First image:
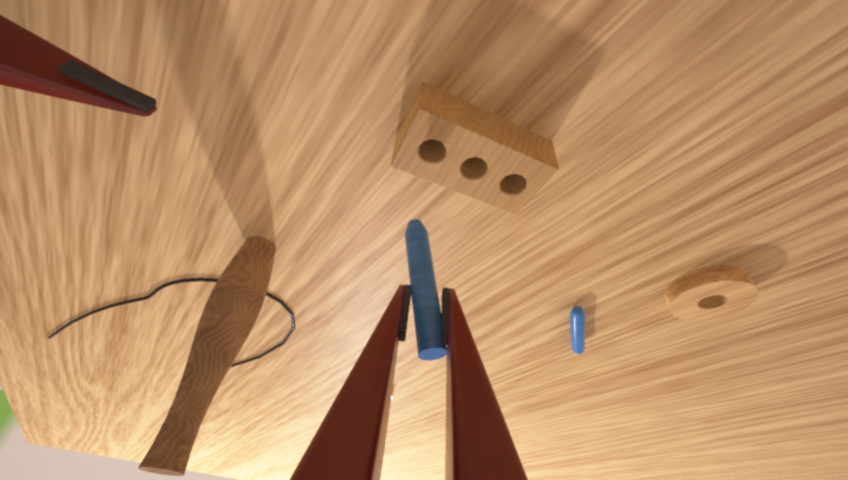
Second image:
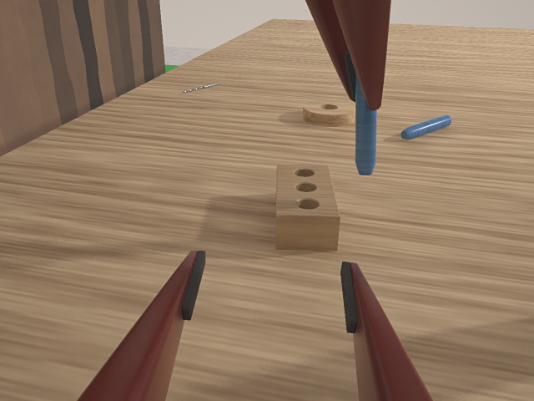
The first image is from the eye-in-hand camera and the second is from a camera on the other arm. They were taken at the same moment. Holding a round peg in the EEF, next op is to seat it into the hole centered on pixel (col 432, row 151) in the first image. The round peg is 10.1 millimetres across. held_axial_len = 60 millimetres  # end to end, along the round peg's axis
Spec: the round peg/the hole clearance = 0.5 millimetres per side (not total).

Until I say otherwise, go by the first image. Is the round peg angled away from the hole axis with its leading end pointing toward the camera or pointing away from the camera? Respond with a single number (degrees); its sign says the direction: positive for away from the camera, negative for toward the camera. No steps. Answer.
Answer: 0
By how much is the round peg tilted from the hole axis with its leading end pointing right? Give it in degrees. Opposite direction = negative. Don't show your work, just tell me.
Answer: -10
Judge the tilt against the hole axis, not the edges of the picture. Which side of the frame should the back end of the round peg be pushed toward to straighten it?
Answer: Left
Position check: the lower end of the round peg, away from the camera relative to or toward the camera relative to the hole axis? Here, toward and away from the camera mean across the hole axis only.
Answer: away
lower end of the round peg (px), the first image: [415, 224]
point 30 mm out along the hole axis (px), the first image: [427, 203]
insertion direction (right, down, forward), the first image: [0.07, -0.76, 0.65]
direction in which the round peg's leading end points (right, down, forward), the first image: [-0.11, -0.77, 0.63]
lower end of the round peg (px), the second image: [365, 173]
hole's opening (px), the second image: [307, 203]
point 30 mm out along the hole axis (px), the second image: [310, 147]
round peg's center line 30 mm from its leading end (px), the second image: [366, 112]
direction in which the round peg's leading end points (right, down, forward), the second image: [0.05, 0.95, 0.30]
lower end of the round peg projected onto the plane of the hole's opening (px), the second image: [362, 199]
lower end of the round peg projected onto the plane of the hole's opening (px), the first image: [417, 201]
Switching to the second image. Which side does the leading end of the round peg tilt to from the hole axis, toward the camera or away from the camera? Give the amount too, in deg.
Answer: toward, 9°
